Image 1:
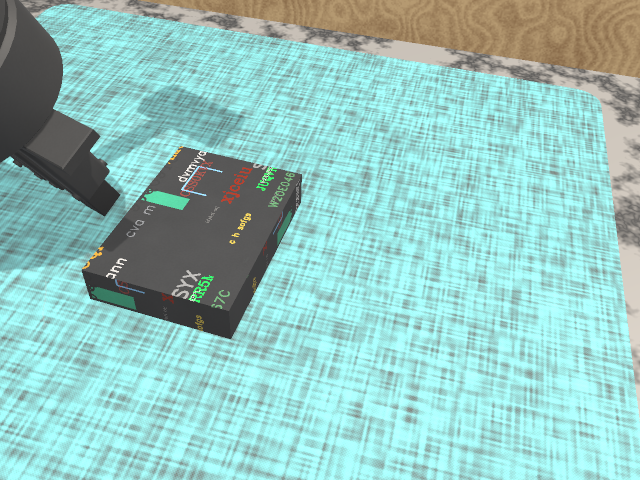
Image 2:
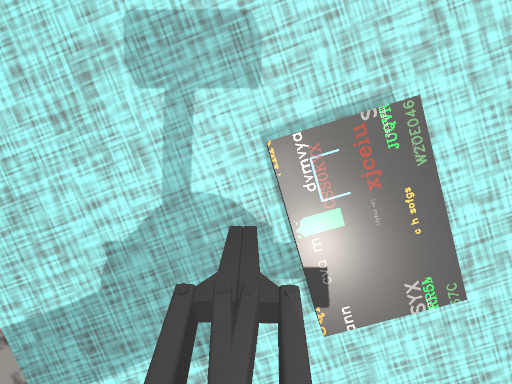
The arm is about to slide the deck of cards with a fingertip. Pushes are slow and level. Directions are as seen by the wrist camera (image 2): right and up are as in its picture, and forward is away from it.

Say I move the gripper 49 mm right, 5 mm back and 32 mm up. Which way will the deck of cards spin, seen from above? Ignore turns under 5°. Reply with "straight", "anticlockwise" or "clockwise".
clockwise
